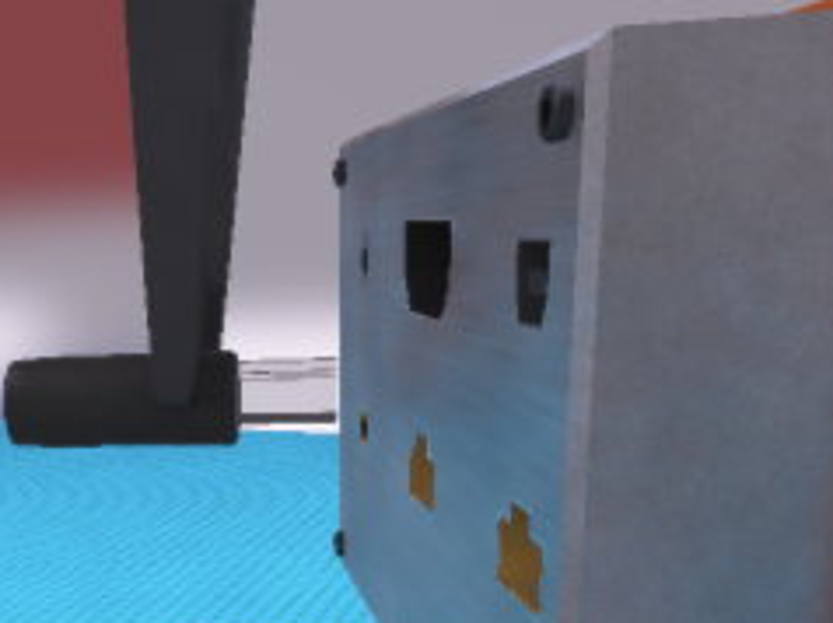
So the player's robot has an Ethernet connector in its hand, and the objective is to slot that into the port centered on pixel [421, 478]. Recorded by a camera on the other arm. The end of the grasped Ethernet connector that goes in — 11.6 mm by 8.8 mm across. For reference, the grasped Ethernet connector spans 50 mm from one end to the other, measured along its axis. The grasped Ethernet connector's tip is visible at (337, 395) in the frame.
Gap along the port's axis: 6.5 mm
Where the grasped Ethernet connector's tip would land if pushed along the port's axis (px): (381, 393)
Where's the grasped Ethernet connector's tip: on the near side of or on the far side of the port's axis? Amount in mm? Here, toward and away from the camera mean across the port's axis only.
Far side, 22.3 mm
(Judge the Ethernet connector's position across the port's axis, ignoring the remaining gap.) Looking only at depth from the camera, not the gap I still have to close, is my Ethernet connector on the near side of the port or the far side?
It's on the far side.
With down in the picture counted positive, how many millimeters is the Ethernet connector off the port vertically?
-12.0 mm
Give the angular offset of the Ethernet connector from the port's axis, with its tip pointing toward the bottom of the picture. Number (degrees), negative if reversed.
2
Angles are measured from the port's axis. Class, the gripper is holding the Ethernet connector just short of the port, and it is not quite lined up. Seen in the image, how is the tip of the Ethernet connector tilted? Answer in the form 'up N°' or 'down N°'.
down 2°
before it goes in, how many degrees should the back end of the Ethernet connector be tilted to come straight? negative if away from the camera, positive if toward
+10°
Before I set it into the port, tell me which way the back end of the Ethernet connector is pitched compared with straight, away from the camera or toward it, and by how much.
Away from the camera by 10°
